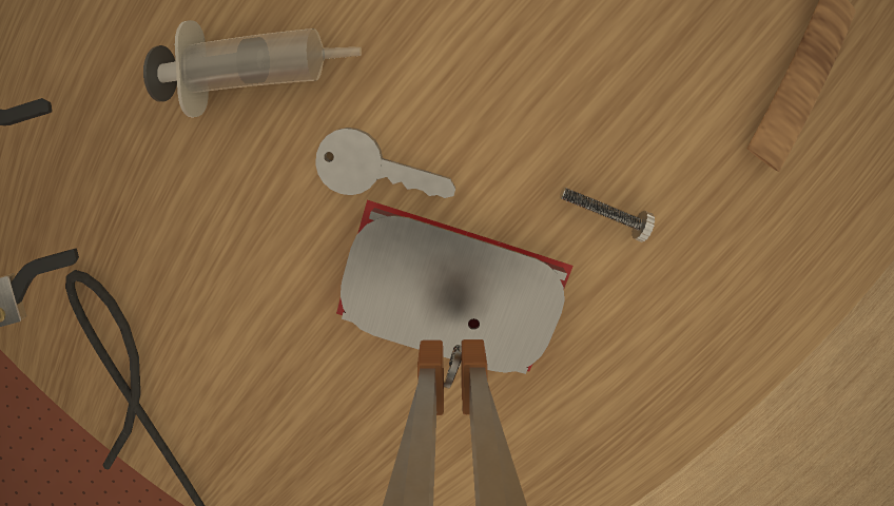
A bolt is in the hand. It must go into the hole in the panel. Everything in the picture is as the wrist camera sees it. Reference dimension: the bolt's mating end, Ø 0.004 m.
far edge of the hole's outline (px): x=473, y=329
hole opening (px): x=473, y=324
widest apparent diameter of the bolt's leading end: 11 px
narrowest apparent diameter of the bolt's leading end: 10 px
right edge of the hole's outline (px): x=479, y=323
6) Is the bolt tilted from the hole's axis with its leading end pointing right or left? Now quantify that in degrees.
5.9° right
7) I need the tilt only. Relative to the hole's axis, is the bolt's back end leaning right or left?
left
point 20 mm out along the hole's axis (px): x=475, y=346
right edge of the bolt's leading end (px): x=464, y=349
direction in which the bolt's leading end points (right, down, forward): [0.13, -0.22, 0.97]
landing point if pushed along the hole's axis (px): x=458, y=331
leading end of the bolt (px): x=458, y=349
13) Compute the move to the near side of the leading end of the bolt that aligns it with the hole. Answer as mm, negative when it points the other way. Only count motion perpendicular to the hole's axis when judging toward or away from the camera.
3.1
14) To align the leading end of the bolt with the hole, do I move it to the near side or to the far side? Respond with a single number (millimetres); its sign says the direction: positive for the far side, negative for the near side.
-3.1
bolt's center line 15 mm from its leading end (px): x=453, y=366
